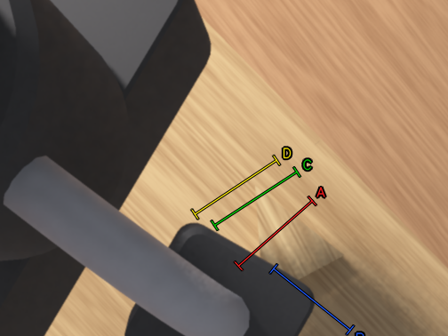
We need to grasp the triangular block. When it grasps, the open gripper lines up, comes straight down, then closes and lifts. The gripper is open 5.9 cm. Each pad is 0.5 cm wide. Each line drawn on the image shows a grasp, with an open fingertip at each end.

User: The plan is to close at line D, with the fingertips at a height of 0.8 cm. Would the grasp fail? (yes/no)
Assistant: yes
